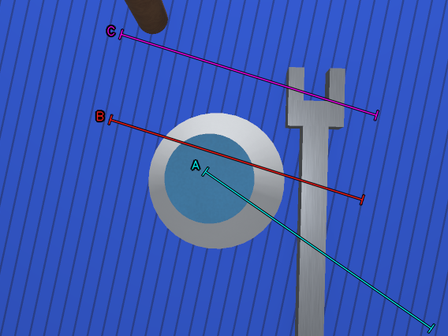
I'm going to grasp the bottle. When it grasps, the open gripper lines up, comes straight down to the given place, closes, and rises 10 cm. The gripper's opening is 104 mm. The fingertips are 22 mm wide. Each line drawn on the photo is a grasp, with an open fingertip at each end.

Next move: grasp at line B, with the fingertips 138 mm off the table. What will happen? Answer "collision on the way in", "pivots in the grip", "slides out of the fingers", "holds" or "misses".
holds
